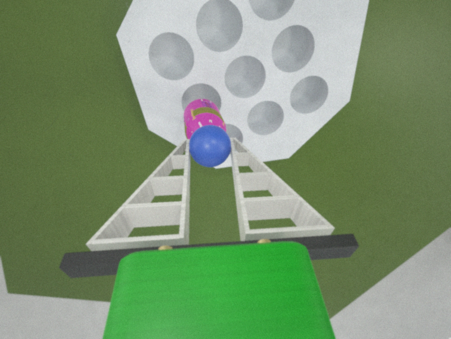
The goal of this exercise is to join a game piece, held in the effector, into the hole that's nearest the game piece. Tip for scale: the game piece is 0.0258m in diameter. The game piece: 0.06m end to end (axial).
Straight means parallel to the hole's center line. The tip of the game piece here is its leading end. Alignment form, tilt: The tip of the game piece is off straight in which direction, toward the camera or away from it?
The tip is off straight by 5° away from the camera.
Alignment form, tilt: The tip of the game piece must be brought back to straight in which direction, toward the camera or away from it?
The tip must be brought back 5° toward the camera.
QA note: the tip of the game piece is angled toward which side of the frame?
Left
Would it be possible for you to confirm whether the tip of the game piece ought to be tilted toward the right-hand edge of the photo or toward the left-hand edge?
It ought to be tilted toward the right-hand edge.
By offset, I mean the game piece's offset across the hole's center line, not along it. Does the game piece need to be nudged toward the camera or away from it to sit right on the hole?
Toward it
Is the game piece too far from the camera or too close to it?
Too far from the camera, by 5.3 mm.
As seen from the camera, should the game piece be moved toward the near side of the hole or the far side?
near
